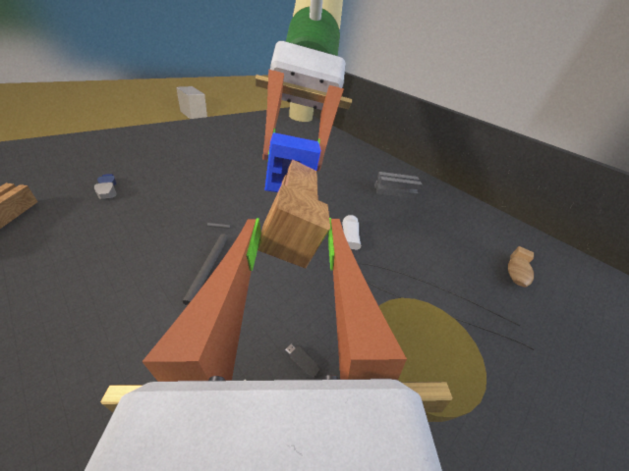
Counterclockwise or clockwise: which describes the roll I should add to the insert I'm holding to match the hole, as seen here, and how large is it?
Counterclockwise, 14.6°.
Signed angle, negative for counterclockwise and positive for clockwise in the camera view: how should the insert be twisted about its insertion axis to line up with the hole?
-14.6°
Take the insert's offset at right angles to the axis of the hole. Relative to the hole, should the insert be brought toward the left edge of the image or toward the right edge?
It should be brought toward the left edge.
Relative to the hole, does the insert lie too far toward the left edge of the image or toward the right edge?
It lies too far toward the right edge.
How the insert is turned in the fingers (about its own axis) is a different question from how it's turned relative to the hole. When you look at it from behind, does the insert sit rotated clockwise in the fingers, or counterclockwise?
clockwise
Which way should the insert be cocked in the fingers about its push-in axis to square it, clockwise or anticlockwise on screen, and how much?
anticlockwise, 26.5°
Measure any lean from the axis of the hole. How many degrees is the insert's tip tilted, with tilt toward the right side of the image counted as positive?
2.5°
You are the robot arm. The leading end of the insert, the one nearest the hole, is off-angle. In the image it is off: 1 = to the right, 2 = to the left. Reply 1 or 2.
1
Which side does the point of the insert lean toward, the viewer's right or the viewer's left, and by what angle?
The viewer's right, 2.5°
